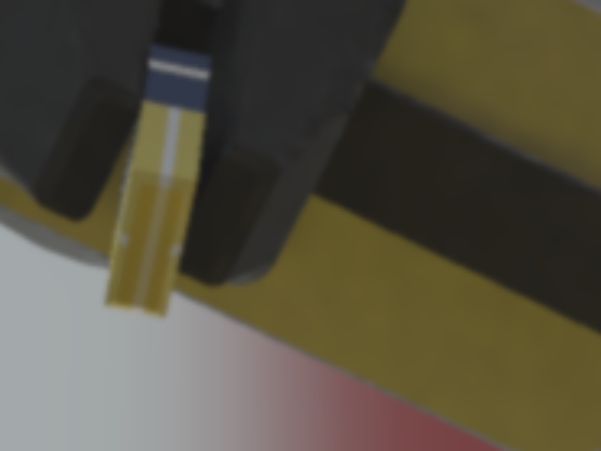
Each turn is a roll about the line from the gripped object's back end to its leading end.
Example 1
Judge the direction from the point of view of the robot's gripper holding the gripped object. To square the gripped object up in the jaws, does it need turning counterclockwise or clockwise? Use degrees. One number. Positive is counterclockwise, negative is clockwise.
14
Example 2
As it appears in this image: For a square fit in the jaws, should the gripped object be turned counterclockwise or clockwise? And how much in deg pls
Clockwise, 14°
